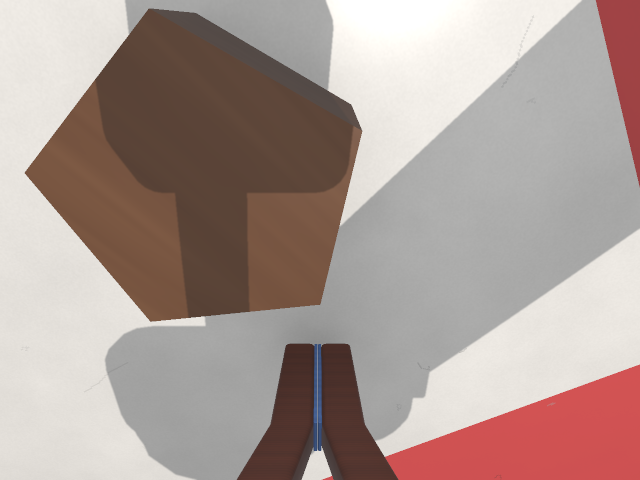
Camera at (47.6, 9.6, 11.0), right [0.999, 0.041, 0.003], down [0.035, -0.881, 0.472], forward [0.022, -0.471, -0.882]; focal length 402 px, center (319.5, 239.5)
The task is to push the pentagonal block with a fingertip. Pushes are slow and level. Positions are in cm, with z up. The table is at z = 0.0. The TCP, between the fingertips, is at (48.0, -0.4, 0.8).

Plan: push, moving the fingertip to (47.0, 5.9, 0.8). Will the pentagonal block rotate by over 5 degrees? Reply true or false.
true

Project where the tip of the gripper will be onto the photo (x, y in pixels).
(290, 179)

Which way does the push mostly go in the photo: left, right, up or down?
up
